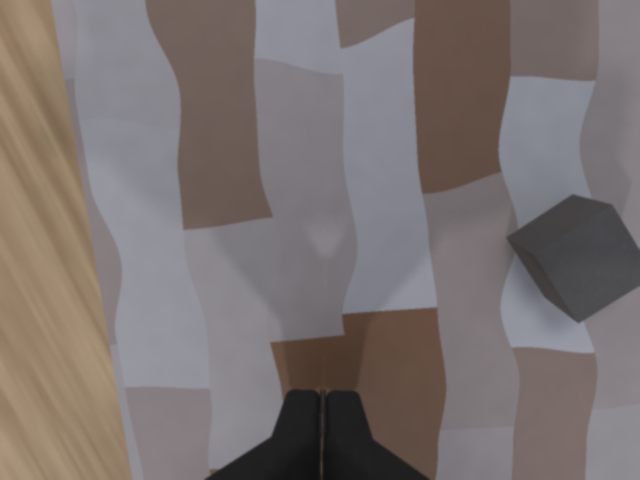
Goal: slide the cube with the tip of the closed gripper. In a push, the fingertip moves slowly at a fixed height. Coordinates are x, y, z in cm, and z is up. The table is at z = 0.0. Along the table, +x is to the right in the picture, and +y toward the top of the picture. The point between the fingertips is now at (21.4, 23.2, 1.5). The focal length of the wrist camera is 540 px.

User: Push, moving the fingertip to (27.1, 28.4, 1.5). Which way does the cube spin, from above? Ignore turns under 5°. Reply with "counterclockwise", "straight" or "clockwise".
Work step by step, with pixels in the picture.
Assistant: The push goes from (322, 425) to (564, 228).
In the picture, it goes mostly right.
The center of mass is at (575, 255). Projected to the push's height, it's at (583, 259).
The push's line passes above the center of mass.
Pushing right, above the center of mass, turns it clockwise.
Answer: clockwise

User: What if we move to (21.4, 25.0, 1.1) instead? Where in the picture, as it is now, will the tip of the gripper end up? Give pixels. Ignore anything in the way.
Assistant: (323, 353)
